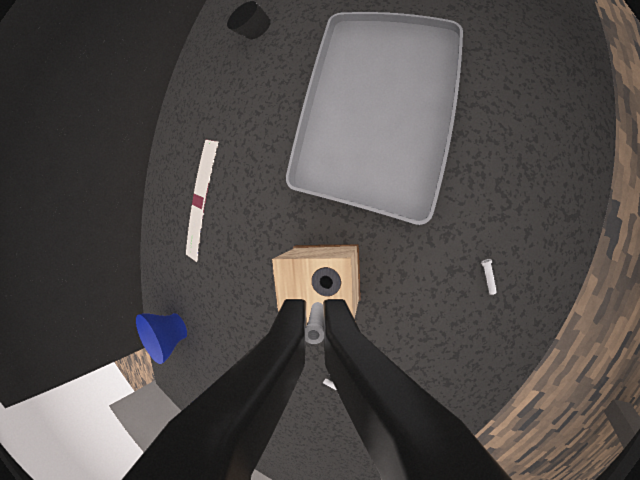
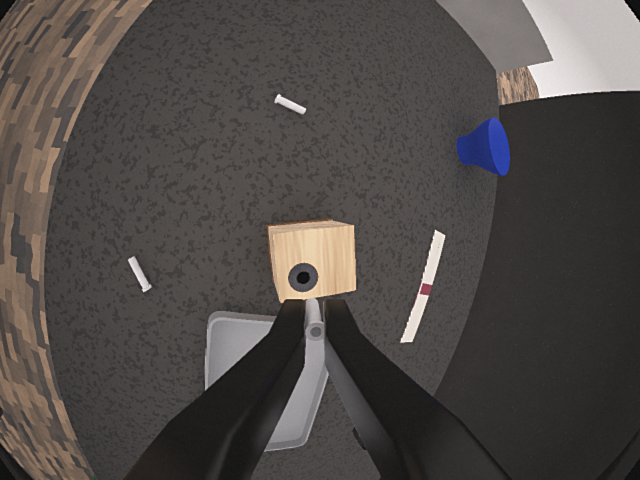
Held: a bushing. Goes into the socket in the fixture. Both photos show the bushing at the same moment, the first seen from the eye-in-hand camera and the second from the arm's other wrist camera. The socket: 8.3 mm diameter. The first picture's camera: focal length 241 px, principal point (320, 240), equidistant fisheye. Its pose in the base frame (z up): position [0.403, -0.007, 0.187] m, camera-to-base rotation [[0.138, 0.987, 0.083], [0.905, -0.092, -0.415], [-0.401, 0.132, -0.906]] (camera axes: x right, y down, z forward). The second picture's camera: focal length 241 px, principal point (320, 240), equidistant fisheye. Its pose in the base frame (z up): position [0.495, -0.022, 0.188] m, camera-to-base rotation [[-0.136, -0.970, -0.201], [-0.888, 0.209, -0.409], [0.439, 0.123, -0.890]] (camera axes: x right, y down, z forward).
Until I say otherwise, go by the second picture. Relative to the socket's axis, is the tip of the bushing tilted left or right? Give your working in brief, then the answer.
Tip at (311, 303)
20 mm back along its center line: (314, 323)
If it were straight, that would be at (323, 322)
The difference has a component of 8.7 px left
At about 2.42 px/mm, that's 8.7 / 2.42 = 3.6 mm
Its back end leans asin(3.6 / 20) = 10° that way, so its tip points right
=> right
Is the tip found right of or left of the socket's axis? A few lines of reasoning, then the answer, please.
Tip at (311, 303), socket at (303, 278)
Gap along the axis ≈ 40.6 mm
Pushed straight in, it lands at (296, 278)
Its miss has a component of 7.2 px left
Scale that way ≈ 1.55 px/mm
Offset = 7.2 / 1.55 = 4.6 mm
=> left
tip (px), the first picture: (317, 307)
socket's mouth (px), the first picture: (325, 282)
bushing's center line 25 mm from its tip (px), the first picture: (313, 333)
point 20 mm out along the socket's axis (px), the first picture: (318, 292)
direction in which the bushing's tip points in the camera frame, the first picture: [0.05, -0.12, 0.99]
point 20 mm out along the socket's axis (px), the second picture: (311, 288)
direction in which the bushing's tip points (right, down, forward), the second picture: [-0.09, -0.16, 0.98]
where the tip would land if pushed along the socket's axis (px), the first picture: (332, 283)
